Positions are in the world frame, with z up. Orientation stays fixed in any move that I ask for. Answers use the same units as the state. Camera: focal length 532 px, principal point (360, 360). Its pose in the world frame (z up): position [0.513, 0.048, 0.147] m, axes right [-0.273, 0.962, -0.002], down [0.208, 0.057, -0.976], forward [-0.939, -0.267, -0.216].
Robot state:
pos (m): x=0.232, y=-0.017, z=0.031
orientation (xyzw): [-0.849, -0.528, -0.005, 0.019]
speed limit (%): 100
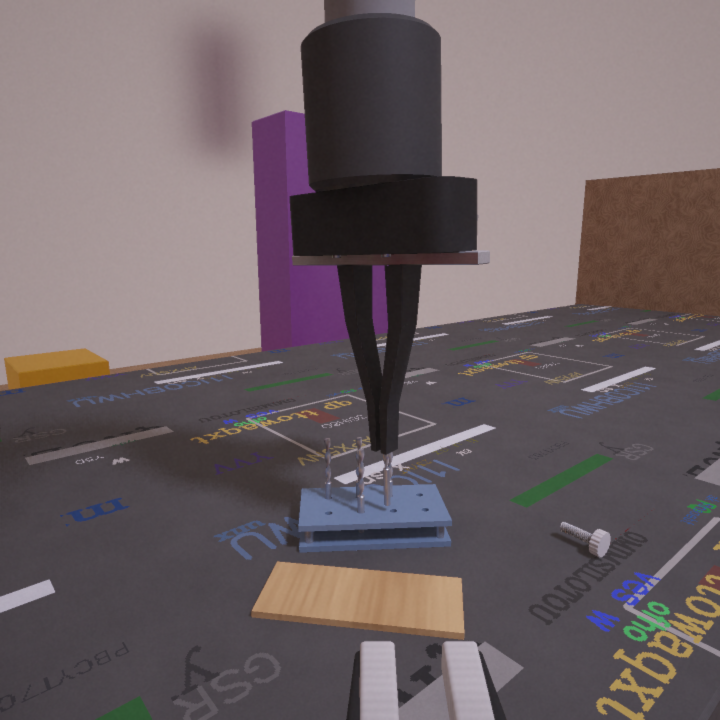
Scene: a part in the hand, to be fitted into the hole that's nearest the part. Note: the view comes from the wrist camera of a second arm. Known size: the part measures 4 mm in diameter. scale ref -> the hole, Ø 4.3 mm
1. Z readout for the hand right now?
0.031 m
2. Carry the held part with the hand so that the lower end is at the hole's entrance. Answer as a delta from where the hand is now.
x=-0.001, y=0.003, z=-0.004
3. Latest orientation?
[-0.849, -0.528, -0.005, 0.019]
